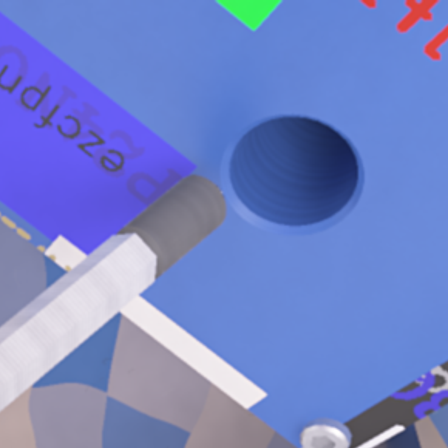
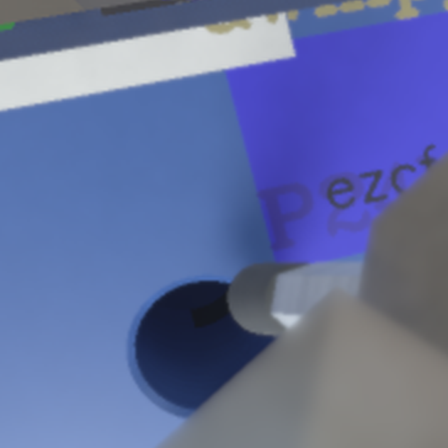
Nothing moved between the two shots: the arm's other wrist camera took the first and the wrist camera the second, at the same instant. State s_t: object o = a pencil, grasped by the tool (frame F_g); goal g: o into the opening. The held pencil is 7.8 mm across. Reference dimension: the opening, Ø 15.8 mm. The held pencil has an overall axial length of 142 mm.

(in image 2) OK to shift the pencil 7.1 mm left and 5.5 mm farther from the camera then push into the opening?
Not yet. Tilt the pencil's rear end 16° left and 11° farther from the camera, pivoting on its leading end. Then make that move, and guide it straight in.
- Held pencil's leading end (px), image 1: (205, 198)
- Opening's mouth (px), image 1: (289, 177)
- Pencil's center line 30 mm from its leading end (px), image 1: (48, 328)
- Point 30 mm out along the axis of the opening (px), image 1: (210, 330)
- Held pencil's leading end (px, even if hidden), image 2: (260, 298)
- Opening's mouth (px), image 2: (209, 349)
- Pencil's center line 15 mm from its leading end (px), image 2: (309, 300)
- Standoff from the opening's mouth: 5.0 mm
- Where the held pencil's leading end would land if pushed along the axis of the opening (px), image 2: (255, 286)
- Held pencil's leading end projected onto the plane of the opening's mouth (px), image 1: (218, 175)

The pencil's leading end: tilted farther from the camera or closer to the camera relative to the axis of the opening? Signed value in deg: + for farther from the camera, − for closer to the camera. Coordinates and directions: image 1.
-7

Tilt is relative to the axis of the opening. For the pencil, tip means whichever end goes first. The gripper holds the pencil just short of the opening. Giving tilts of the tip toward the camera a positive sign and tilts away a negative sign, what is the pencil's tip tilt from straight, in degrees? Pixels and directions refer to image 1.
+7°
